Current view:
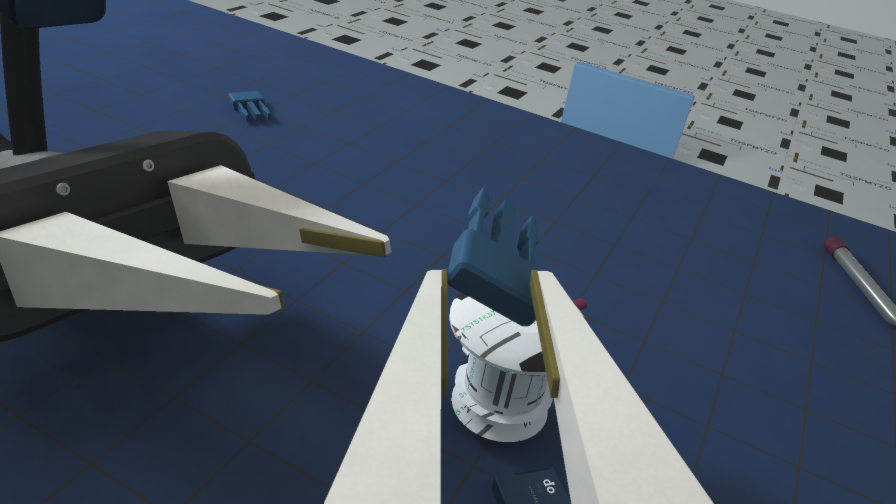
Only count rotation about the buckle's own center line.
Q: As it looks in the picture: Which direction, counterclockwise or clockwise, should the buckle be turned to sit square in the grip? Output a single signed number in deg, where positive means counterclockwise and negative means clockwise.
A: 30
